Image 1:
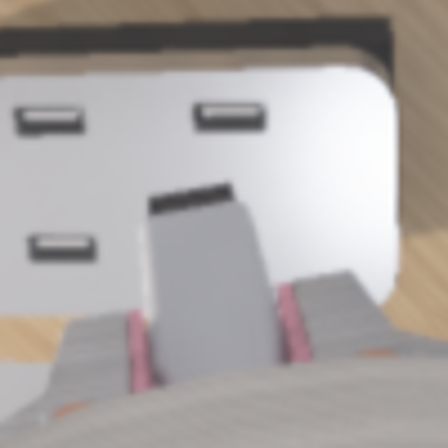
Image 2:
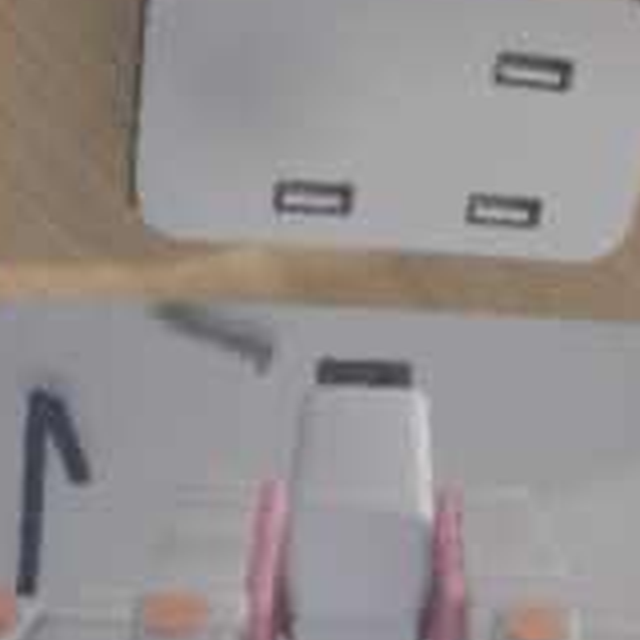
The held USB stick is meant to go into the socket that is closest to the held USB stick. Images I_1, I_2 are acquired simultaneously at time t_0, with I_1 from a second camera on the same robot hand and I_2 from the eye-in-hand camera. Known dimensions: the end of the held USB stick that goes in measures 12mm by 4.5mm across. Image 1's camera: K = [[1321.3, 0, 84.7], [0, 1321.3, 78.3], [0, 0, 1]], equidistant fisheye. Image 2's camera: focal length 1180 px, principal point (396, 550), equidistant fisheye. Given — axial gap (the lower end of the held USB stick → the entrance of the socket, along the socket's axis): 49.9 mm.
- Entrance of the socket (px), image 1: (229, 117)
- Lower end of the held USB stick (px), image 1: (191, 202)
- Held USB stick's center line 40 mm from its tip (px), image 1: (217, 347)
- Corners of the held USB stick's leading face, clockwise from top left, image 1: (146, 196), (231, 180), (236, 209), (152, 224)
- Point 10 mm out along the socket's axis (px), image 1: (223, 136)
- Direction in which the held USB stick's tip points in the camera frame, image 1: [0.00, -0.32, 0.95]
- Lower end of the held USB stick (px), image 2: (364, 374)
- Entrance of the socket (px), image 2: (313, 198)
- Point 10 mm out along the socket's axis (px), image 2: (322, 222)
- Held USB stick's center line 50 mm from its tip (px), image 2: (355, 621)
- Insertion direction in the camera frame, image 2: [-0.19, -0.63, 0.75]
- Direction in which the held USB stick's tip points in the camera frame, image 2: [-0.01, -0.58, 0.81]
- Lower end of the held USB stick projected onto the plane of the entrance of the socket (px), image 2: (311, 219)
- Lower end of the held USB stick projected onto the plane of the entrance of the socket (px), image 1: (227, 96)
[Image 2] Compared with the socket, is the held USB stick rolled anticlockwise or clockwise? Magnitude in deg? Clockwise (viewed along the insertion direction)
Anticlockwise, 6 degrees
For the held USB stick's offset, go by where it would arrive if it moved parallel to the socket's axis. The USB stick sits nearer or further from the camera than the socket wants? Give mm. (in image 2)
Further, 4 mm.
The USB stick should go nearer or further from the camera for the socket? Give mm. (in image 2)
Nearer, 4 mm.
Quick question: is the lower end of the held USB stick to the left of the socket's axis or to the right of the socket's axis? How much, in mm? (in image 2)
Left, 1 mm
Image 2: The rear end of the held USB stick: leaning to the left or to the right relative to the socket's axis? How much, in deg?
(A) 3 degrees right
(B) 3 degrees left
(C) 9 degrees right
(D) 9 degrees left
D
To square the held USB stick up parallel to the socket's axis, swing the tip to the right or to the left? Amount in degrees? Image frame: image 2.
Left, 9 degrees
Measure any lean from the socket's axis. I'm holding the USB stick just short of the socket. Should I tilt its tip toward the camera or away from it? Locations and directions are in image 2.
Toward the camera.
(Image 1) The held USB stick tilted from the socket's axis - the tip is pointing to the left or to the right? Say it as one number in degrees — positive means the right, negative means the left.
-12
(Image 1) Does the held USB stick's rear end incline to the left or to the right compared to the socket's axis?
Right
